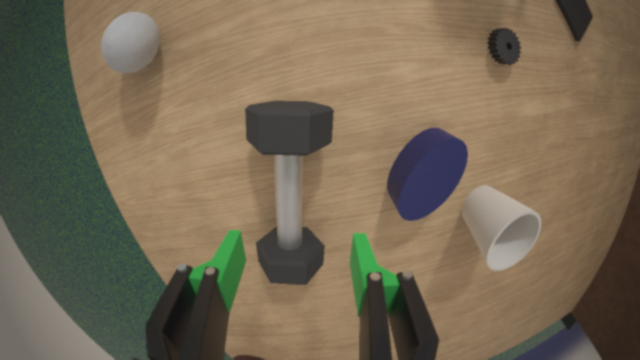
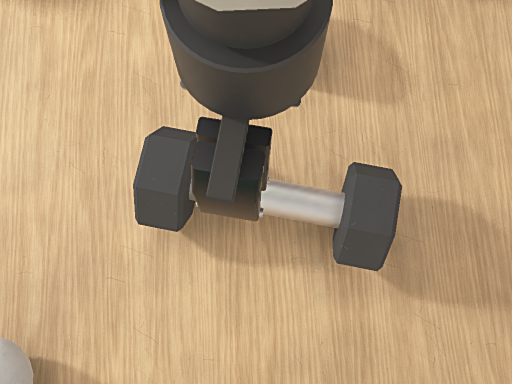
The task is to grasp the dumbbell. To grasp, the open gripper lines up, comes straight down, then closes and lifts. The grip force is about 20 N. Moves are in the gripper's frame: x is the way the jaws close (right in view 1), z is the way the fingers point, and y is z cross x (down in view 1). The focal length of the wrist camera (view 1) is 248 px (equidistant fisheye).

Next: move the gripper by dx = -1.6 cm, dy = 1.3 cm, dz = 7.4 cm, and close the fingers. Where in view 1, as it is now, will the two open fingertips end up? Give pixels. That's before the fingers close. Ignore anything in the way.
(249, 202) and (321, 204)

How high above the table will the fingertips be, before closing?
3.9 cm

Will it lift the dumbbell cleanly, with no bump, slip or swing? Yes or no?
No
